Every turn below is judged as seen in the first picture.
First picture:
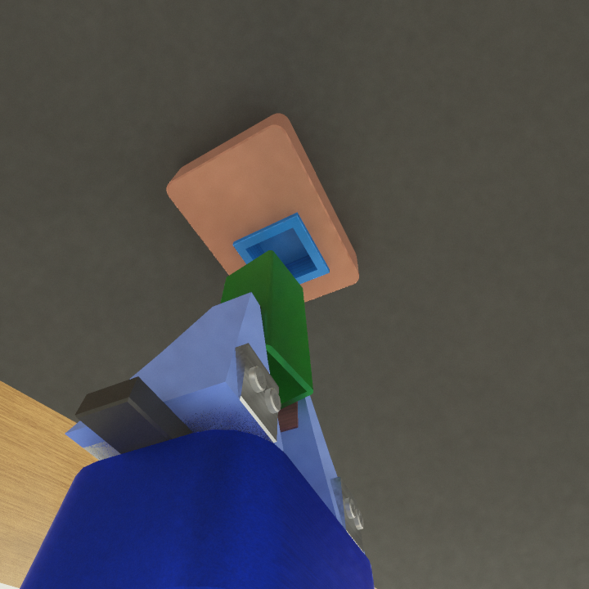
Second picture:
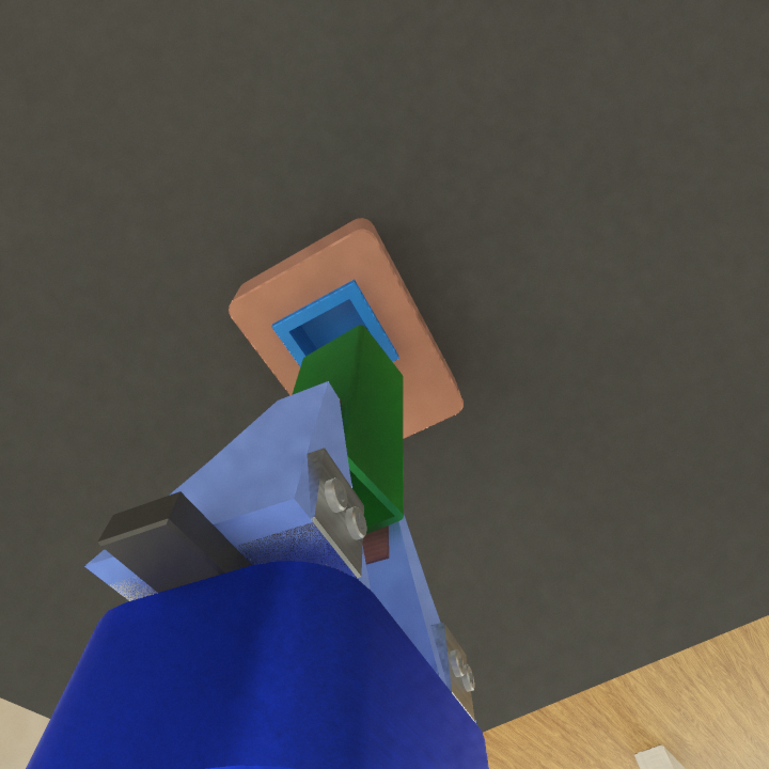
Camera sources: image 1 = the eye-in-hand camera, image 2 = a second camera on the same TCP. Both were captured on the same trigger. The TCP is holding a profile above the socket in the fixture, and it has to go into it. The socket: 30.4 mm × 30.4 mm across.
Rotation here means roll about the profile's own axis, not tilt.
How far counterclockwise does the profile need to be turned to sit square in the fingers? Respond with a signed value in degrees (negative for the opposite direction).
-10
